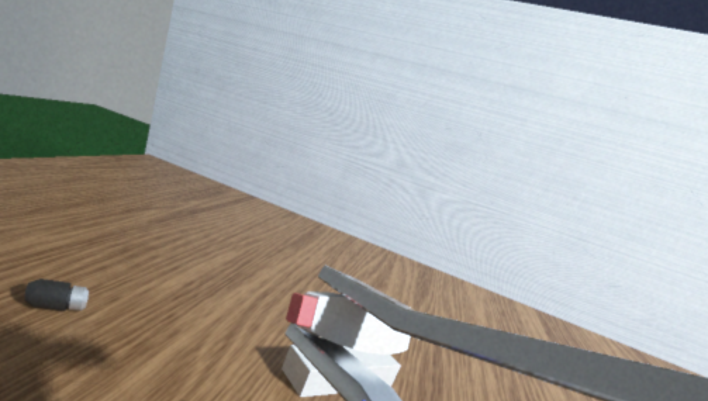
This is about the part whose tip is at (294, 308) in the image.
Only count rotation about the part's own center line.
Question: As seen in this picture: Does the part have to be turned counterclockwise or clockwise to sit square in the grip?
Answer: Clockwise
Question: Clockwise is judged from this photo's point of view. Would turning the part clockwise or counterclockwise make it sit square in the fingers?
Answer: Clockwise
